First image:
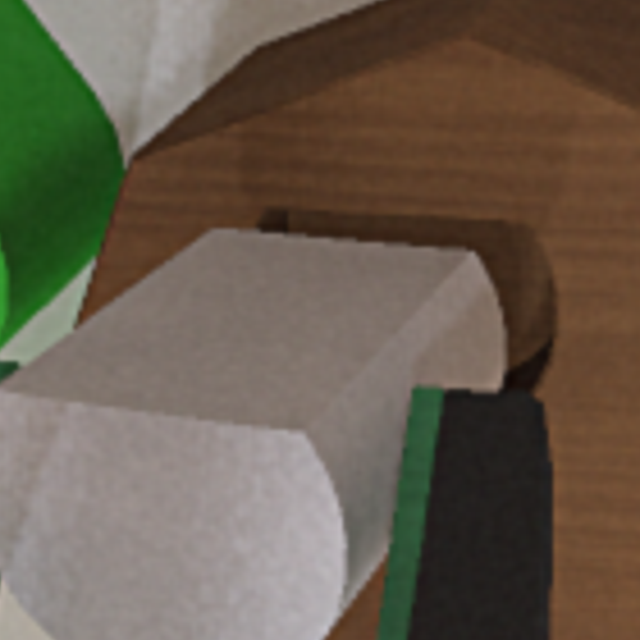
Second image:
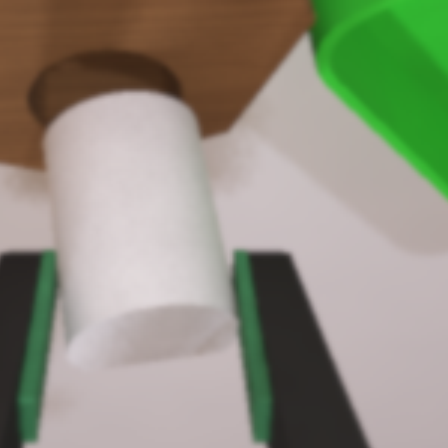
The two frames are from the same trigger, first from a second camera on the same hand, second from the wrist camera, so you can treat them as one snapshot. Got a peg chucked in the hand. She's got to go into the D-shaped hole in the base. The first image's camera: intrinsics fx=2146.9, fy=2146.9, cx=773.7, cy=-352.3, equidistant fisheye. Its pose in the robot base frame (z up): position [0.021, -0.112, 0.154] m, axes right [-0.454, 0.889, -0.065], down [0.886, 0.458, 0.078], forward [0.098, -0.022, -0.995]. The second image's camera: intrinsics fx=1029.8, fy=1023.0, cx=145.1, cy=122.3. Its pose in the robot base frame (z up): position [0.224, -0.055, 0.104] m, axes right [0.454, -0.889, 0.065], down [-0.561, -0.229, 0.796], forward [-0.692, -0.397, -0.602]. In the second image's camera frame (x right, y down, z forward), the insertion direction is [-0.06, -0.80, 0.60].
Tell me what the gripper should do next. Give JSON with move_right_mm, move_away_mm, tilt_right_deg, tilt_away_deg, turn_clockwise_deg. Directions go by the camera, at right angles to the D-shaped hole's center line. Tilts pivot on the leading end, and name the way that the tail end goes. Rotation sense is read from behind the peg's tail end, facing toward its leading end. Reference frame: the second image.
{"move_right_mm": -2.3, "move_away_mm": -0.7, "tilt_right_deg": -5, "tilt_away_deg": -2, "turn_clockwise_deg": 0}
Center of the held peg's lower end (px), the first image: (345, 329)
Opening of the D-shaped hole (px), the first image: (396, 303)
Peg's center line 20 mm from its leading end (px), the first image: (251, 421)
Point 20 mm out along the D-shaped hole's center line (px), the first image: (334, 401)
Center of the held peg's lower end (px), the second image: (121, 138)
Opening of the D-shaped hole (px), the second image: (105, 101)
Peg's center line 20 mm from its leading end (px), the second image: (137, 241)
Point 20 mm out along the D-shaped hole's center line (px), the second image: (110, 197)
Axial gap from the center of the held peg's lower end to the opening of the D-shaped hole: 7.8 mm
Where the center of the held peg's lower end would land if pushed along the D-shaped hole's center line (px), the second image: (118, 102)
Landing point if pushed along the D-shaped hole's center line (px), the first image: (368, 293)
